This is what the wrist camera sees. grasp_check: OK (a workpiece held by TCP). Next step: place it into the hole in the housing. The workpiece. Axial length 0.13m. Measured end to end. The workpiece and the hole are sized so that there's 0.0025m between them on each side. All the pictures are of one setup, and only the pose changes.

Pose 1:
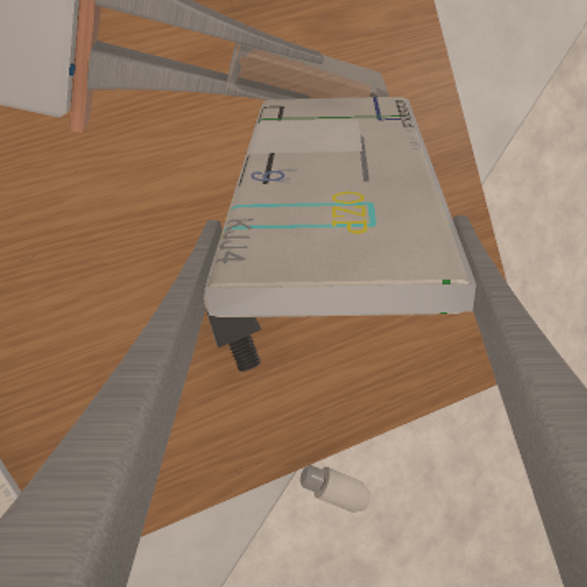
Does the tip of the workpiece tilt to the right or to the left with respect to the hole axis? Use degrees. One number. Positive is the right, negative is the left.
3
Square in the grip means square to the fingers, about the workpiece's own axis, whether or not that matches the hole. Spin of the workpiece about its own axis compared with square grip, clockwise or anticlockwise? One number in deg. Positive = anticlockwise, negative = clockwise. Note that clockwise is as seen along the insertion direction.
0
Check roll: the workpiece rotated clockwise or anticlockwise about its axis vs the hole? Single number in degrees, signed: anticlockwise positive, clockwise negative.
18
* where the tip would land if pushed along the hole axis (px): (332, 99)

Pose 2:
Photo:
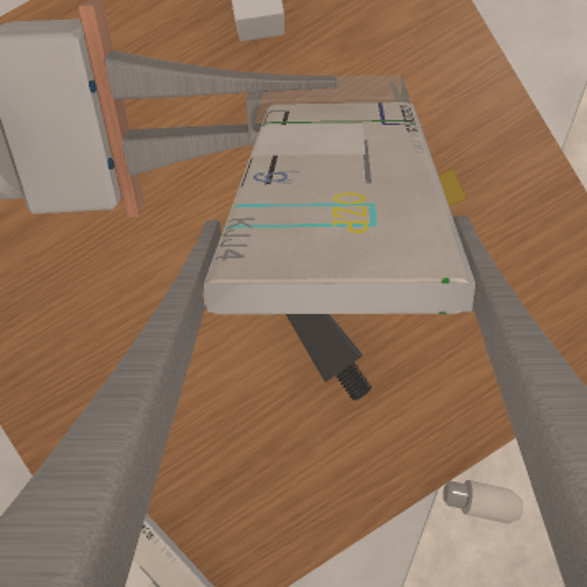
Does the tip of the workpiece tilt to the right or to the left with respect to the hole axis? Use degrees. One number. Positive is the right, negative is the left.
1
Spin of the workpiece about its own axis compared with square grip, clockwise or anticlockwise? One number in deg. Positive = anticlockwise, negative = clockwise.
0
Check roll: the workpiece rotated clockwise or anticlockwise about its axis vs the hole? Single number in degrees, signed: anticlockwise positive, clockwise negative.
0
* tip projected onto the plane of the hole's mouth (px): (339, 112)

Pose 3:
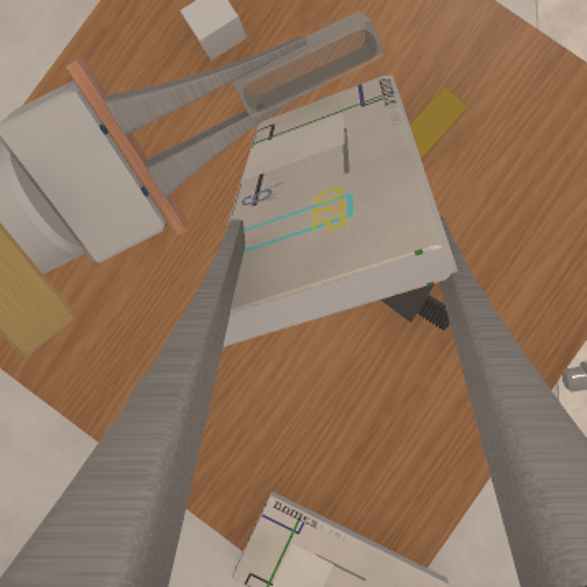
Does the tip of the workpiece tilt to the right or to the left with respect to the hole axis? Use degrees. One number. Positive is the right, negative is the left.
7
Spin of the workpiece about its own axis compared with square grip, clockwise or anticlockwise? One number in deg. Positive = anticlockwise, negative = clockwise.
20
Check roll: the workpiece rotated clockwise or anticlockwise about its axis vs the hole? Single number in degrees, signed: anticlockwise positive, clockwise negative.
-2
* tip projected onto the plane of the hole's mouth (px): (317, 90)

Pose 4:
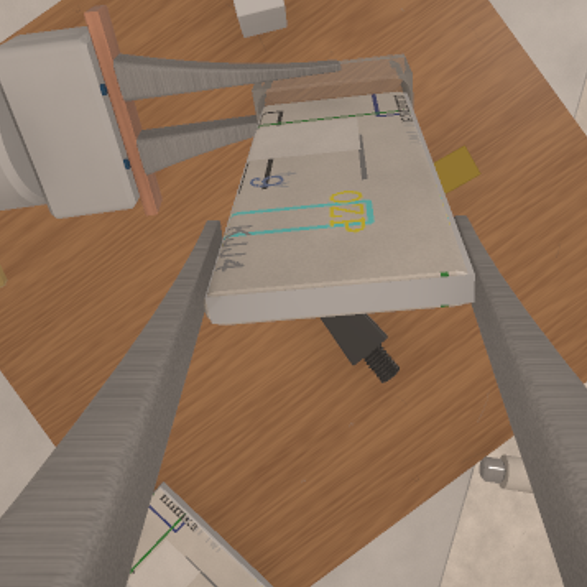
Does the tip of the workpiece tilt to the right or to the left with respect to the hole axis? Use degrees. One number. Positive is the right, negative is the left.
0
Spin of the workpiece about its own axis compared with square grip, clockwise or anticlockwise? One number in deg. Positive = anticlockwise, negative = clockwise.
5
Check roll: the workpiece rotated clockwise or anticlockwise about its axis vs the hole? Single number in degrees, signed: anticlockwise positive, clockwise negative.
0
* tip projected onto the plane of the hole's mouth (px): (333, 102)

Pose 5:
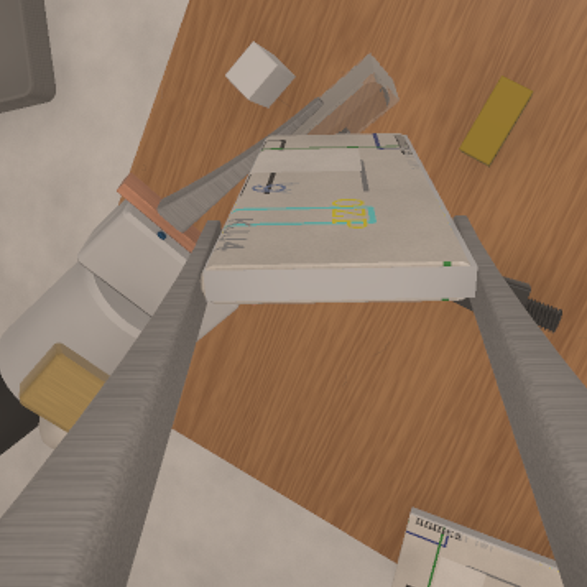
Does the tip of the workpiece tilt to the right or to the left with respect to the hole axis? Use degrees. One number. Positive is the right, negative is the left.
0
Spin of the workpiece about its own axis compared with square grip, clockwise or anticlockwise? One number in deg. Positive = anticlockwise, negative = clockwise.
0
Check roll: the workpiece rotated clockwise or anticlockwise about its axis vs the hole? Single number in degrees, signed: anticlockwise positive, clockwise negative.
-40
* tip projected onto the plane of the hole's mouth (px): (334, 130)

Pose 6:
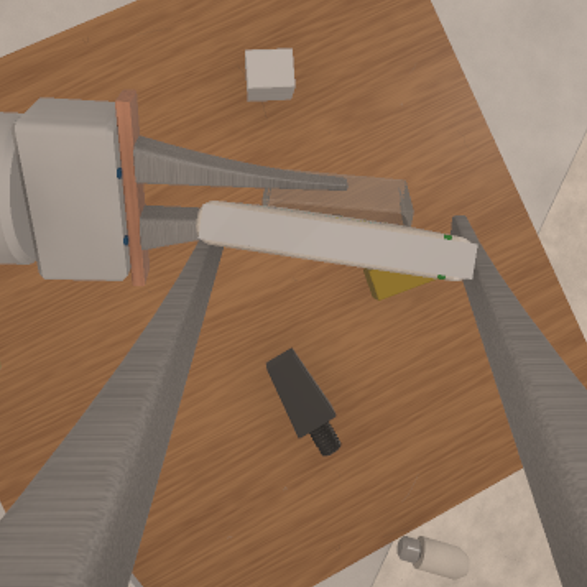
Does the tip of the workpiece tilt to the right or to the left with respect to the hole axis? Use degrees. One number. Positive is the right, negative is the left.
0
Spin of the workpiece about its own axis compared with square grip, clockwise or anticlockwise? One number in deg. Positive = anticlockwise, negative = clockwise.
-10
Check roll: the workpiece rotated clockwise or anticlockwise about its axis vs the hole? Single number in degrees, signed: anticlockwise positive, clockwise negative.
-3
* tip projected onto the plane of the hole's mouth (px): (337, 216)

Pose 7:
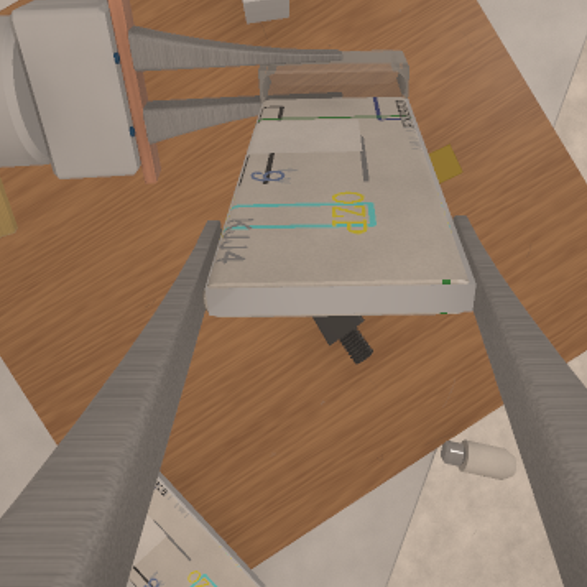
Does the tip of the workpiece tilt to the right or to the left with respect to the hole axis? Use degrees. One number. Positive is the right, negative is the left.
0
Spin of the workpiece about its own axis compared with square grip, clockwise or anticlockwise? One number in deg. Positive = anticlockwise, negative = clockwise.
0
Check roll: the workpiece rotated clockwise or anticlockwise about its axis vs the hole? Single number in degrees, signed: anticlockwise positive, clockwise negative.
0
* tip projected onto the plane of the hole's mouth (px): (333, 88)
